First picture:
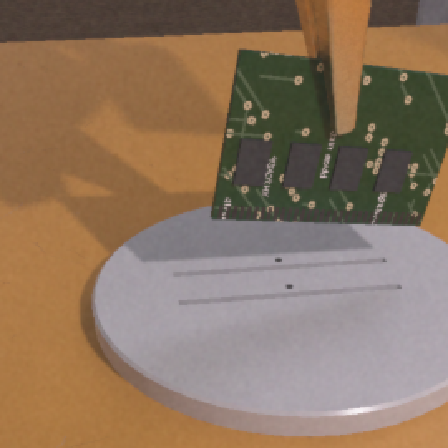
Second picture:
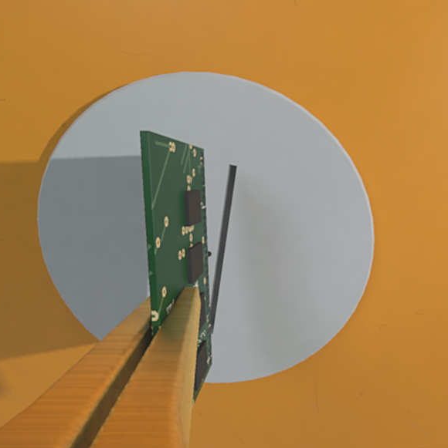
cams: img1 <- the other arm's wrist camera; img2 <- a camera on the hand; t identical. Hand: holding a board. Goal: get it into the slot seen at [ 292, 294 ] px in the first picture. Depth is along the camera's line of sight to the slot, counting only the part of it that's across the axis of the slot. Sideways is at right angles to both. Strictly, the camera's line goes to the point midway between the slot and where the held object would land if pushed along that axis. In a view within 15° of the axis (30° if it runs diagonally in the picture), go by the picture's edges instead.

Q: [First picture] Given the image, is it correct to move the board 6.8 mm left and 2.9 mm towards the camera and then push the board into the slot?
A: Not yet. Tilt the board's back end 10 degrees left and 4 degrees towards the camera, pivoting on its leading end. Roll it 11 degrees clockwise, as seen from its back end. Then make that move, and guide it straight in.
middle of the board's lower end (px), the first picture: [321, 222]
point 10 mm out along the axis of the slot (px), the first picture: [293, 263]
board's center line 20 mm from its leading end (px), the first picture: [340, 149]
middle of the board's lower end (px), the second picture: [205, 260]
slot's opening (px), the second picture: [220, 255]
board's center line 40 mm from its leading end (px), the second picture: [156, 305]
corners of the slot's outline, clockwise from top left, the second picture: [228, 164], [236, 166], [213, 333], [206, 332]
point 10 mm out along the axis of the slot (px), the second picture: [214, 267]
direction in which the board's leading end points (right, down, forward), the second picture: [-0.06, -0.14, 0.99]
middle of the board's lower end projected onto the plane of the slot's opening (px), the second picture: [220, 236]
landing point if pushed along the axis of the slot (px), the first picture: [315, 290]
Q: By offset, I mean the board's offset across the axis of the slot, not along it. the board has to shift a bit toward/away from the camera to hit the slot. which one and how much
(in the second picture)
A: away, 6.6 mm
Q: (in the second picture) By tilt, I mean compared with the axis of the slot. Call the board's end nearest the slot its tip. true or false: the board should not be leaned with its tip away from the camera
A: true
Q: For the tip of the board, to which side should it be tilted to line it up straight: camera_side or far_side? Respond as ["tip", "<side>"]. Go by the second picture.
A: ["tip", "camera_side"]
